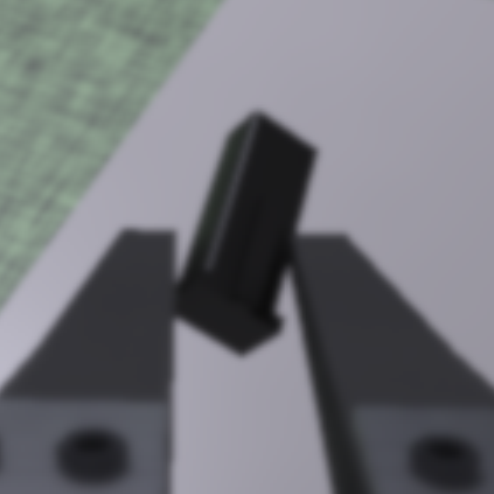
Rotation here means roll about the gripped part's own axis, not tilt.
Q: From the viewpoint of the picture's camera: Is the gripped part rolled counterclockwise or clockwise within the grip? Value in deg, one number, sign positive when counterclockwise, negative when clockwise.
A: -32
